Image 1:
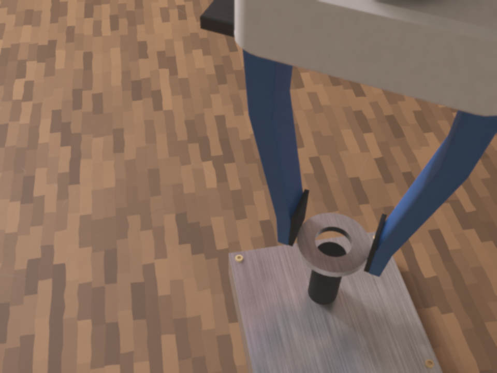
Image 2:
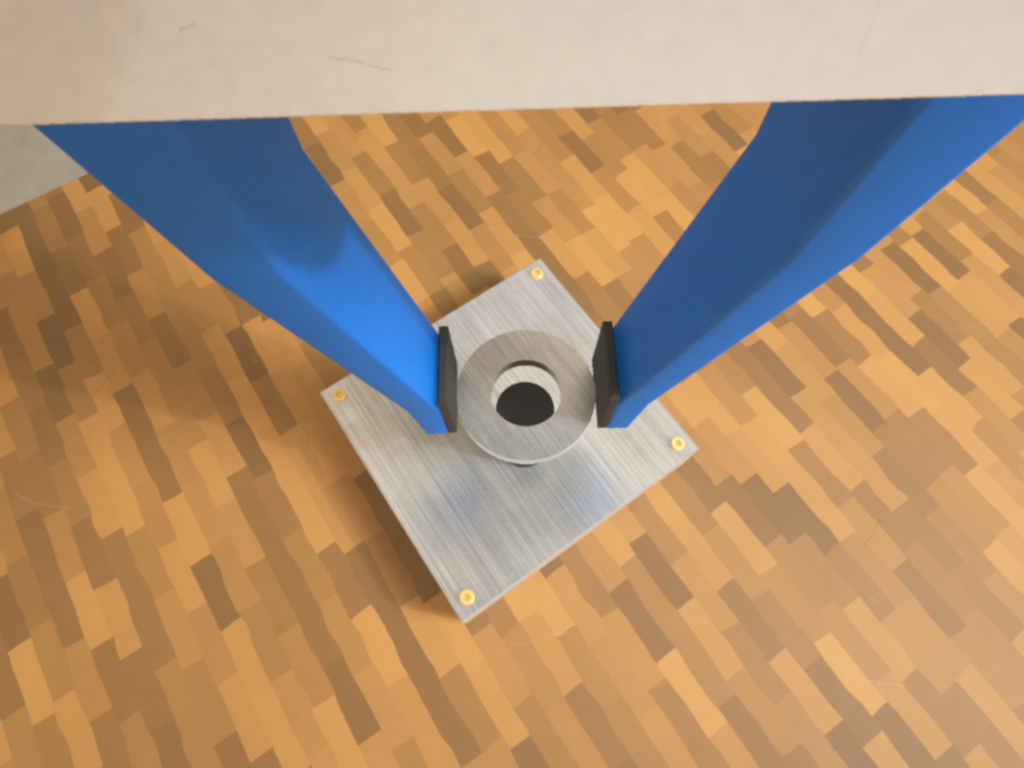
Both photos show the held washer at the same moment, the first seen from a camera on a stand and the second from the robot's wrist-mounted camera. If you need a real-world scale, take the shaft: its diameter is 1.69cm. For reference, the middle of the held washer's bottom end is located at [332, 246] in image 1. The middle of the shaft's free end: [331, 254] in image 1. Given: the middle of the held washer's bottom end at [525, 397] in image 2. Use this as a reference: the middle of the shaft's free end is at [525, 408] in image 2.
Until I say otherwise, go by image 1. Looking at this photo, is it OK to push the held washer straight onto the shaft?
Yes. It's lined up and straight, so push it straight on.
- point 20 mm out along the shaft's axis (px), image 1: [336, 232]
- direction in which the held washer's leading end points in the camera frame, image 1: [-0.02, 0.66, 0.75]
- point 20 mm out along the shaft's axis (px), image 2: [525, 383]
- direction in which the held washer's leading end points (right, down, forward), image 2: [0.01, 0.36, 0.93]
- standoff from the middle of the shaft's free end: 8 mm
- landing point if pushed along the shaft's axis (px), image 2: [525, 407]
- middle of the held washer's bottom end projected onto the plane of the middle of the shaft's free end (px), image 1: [330, 255]
